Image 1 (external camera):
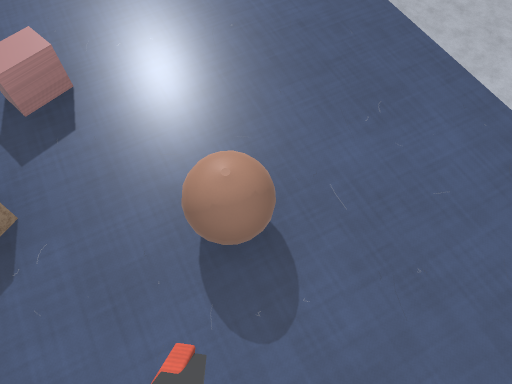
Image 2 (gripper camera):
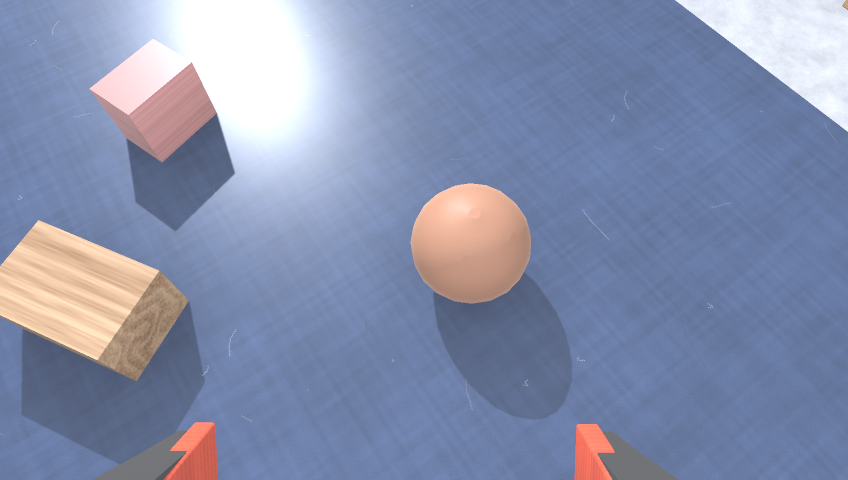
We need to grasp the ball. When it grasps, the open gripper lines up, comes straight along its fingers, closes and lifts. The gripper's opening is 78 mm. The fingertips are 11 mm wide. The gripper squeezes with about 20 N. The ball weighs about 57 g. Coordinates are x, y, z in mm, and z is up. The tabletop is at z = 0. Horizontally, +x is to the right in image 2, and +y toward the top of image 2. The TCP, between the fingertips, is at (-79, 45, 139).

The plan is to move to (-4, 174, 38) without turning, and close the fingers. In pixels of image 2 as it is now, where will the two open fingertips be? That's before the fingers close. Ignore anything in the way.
(487, 195) and (652, 195)

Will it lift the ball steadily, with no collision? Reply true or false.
false
